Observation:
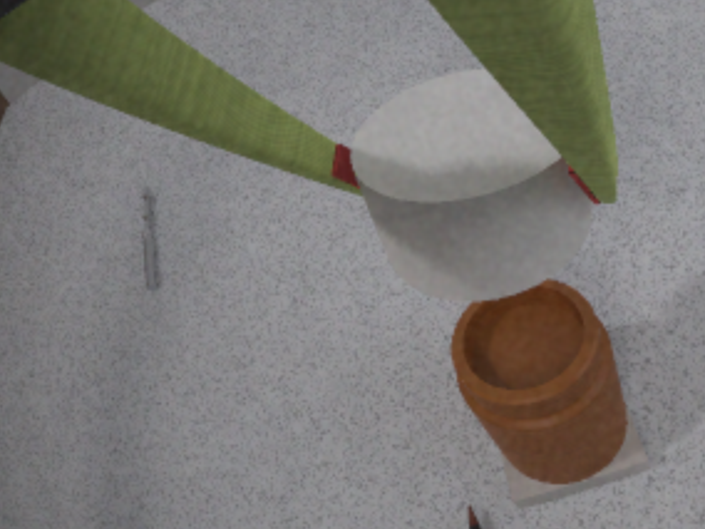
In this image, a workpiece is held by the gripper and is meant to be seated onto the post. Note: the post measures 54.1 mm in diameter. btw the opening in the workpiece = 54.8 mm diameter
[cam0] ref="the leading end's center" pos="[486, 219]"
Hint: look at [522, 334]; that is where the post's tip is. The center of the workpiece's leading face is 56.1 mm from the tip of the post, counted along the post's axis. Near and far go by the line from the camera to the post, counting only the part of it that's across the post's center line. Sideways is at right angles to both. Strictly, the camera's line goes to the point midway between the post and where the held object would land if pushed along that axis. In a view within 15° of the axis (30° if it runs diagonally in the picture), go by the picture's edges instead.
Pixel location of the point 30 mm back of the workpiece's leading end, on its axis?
[466, 126]
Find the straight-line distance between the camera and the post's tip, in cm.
19.8 cm
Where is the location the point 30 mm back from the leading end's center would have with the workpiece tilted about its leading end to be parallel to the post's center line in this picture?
[458, 129]
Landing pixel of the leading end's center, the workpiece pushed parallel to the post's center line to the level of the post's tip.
[529, 335]
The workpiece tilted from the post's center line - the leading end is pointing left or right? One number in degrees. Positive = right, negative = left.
-4
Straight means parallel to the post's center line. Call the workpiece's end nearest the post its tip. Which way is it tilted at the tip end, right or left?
left
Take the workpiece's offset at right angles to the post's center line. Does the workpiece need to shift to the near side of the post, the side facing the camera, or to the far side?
far
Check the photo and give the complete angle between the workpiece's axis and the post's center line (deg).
4 degrees
